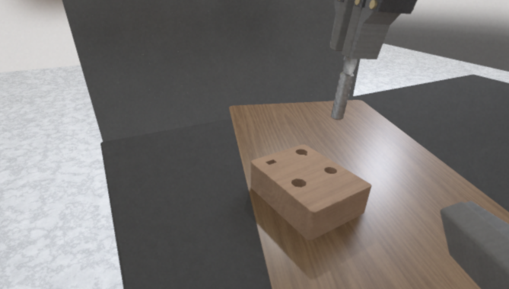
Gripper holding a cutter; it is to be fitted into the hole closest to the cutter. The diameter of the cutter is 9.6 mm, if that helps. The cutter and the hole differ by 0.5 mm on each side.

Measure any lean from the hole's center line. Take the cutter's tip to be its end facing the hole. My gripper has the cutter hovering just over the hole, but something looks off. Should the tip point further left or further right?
Further right.
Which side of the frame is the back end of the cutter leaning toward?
Right
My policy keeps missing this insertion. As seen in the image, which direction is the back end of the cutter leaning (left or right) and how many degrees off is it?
Right, 3 degrees
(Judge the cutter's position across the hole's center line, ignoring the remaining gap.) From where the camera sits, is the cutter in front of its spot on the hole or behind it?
behind
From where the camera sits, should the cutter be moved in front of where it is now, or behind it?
in front
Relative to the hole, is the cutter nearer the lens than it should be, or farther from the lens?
Farther
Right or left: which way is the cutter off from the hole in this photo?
It's off to the left.
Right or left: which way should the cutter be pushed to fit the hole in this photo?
It should be pushed to the right.
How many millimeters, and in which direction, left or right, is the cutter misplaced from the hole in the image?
2.1 mm, left
